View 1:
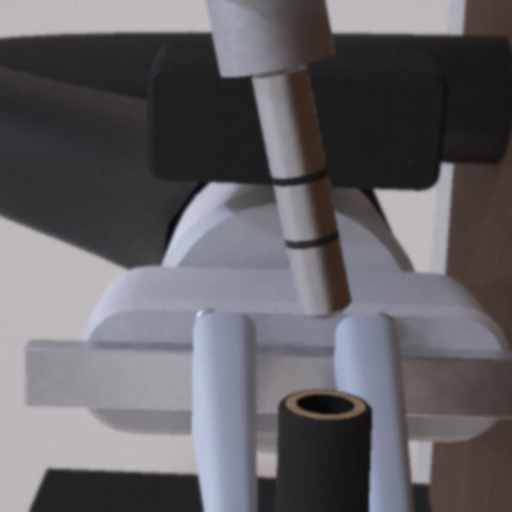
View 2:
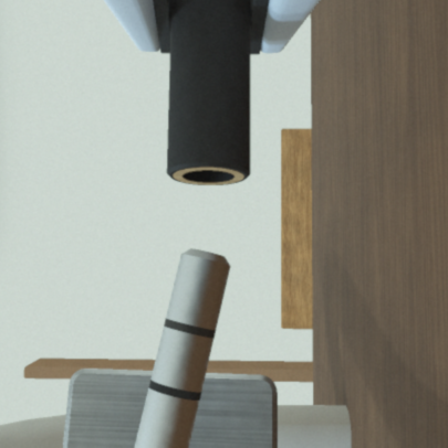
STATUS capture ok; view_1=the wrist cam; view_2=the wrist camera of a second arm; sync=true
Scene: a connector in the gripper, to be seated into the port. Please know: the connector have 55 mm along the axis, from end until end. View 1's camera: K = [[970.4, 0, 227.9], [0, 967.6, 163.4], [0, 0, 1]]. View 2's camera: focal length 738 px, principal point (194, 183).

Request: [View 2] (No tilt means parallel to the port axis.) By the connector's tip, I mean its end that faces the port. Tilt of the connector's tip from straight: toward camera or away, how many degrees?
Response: Toward, 5°
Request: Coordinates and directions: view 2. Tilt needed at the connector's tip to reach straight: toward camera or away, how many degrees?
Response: Away, 5°
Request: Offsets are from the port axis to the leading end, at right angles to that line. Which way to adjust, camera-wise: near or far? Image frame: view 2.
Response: Far.
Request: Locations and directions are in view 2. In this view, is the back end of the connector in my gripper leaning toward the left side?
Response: Yes
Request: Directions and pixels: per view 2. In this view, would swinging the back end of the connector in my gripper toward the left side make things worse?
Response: Yes
